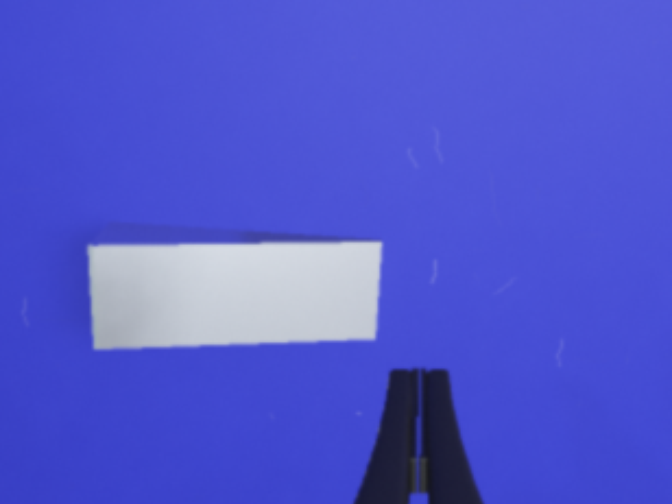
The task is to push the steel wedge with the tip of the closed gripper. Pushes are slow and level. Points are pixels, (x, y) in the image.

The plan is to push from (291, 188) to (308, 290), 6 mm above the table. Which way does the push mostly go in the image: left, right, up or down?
down

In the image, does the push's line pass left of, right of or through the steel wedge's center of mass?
Right of it

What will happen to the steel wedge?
It slides, and turns clockwise by about 20° (seen from above).
